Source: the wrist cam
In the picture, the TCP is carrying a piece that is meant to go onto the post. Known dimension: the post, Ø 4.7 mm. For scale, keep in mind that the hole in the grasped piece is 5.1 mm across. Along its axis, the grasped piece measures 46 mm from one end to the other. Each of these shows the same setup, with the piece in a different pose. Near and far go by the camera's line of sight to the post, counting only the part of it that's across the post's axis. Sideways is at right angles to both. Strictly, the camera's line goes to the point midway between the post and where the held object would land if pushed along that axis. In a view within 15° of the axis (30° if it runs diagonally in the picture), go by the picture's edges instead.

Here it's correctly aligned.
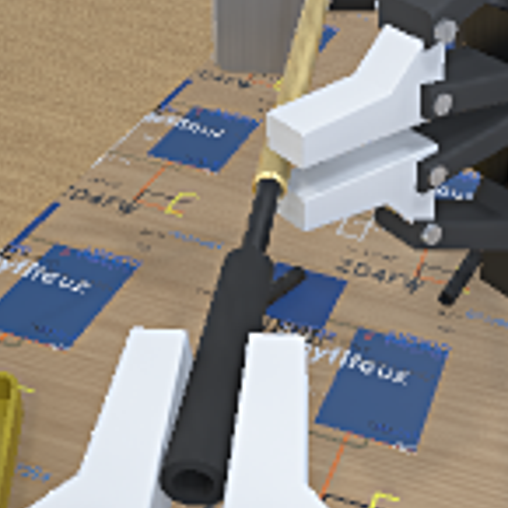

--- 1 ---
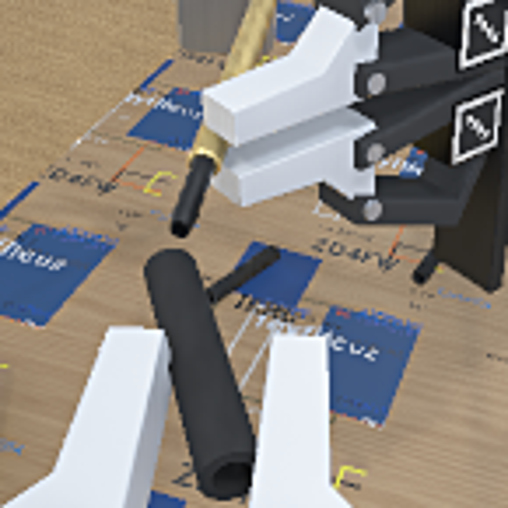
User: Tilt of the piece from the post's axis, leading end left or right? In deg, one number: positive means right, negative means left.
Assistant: -19.9
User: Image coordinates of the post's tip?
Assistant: (179,229)

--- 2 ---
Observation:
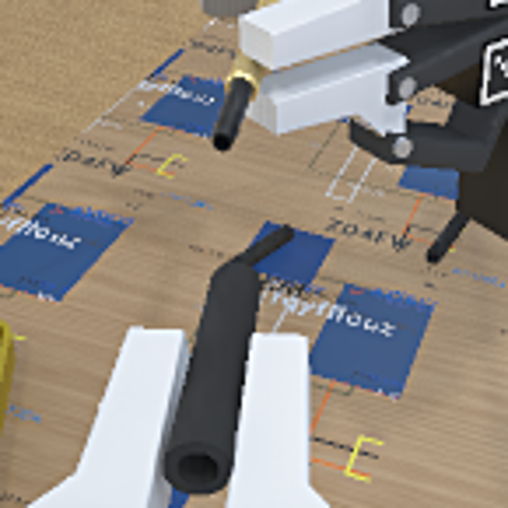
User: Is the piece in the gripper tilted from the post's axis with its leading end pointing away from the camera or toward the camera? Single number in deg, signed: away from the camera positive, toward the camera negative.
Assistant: 8.2
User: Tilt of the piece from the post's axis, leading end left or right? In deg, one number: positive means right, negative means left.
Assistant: -1.2
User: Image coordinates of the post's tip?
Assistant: (221,142)

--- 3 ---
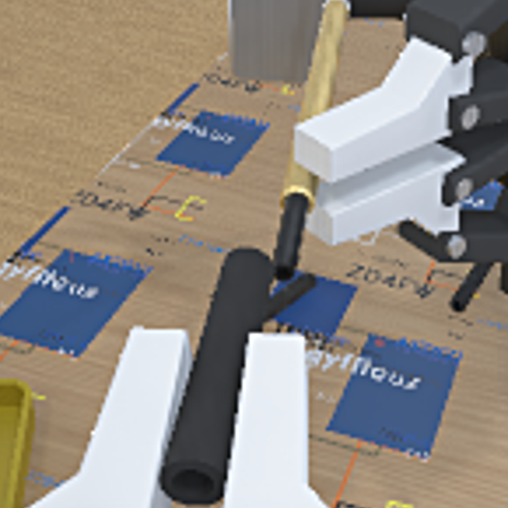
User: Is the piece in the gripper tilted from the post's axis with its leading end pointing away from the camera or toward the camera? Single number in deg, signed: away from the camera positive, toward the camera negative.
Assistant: 0.0
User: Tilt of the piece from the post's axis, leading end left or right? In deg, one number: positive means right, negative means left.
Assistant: 0.0
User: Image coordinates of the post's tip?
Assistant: (282,273)

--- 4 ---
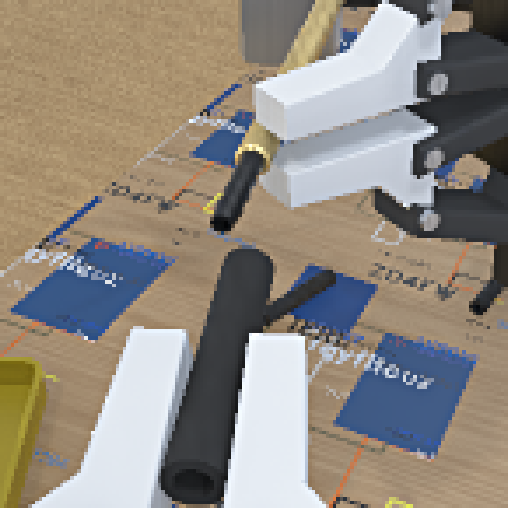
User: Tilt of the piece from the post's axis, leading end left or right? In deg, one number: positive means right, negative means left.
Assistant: -4.6
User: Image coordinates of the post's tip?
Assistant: (221,224)

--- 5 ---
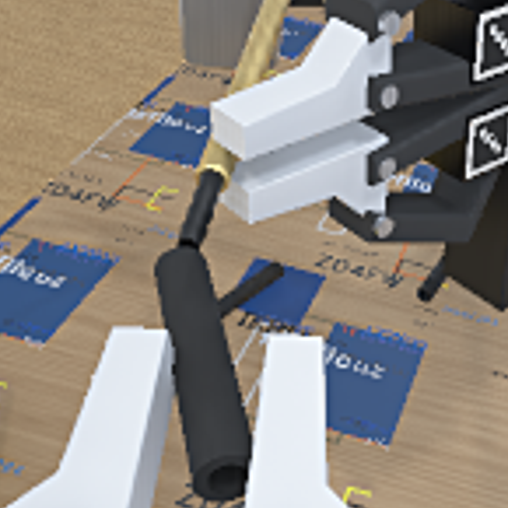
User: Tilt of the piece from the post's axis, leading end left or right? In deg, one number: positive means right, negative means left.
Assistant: -17.7
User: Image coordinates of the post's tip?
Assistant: (188,246)

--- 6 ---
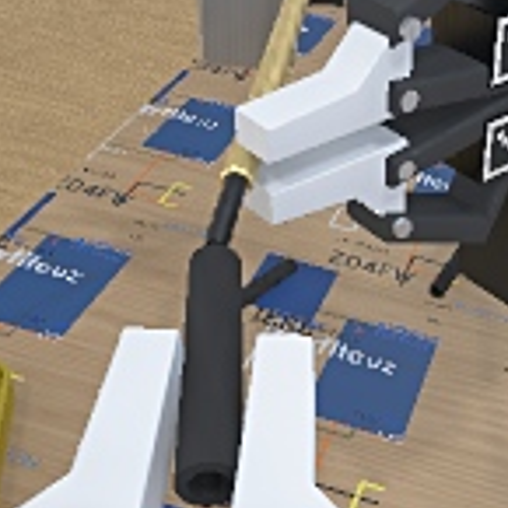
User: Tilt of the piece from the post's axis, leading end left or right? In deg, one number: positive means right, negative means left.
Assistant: -9.2
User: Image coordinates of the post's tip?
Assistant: (214,249)

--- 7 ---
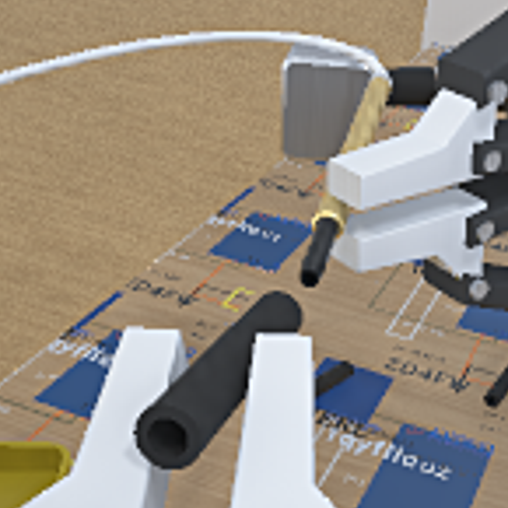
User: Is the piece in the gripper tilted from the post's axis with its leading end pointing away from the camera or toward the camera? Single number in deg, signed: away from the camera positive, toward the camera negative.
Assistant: 8.5
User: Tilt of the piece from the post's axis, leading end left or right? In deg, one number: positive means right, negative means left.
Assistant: 8.4
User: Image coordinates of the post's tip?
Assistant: (309,278)
